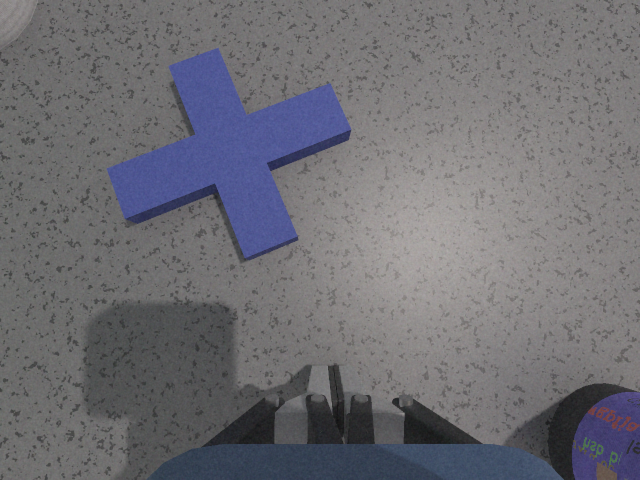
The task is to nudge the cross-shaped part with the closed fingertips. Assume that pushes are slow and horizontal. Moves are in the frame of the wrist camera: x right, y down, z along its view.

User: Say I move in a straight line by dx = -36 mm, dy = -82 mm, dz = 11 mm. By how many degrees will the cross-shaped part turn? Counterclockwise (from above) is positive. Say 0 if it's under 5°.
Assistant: 0
